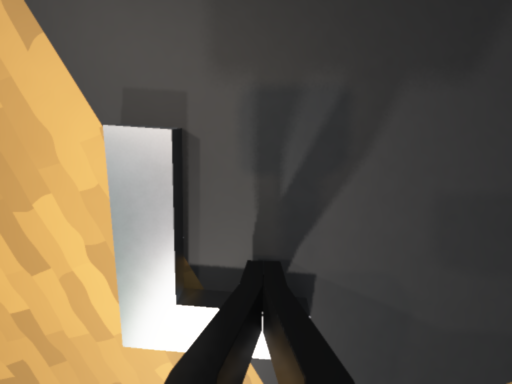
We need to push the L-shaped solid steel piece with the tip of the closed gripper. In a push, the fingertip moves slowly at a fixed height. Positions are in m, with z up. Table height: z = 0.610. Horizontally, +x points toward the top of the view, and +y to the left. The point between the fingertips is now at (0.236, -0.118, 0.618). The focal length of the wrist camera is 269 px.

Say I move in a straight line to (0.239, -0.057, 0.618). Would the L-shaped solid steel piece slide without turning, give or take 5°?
Yes.
